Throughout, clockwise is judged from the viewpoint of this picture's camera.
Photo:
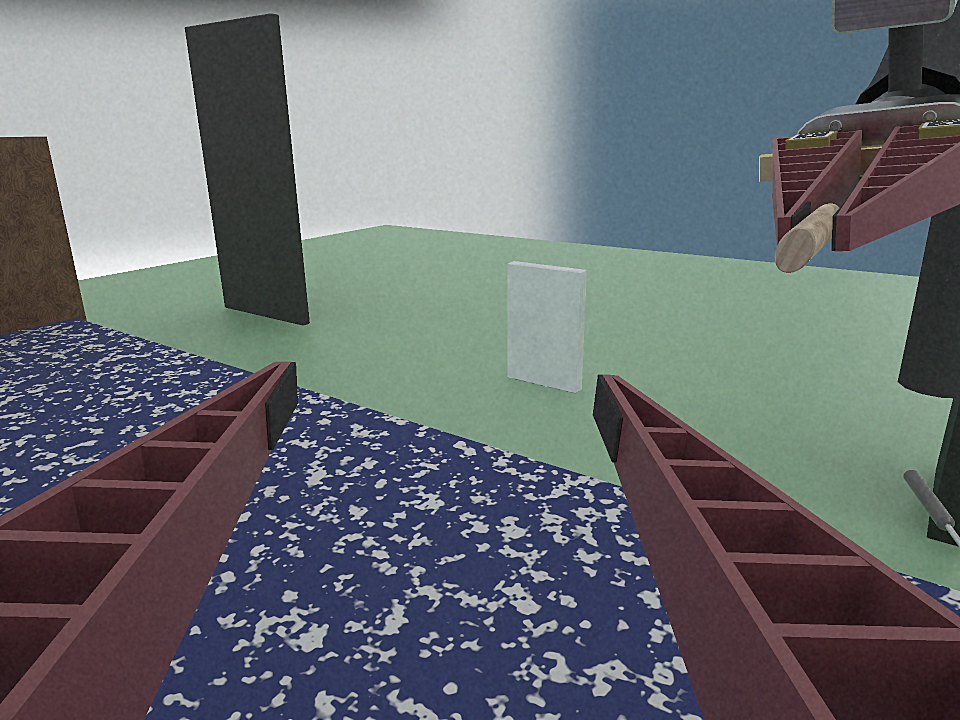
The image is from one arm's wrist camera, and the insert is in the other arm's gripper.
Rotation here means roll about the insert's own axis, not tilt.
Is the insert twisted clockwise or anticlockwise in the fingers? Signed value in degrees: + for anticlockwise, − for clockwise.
-27.1
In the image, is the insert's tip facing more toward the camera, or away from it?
Toward
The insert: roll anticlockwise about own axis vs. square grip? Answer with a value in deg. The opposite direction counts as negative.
-27.1
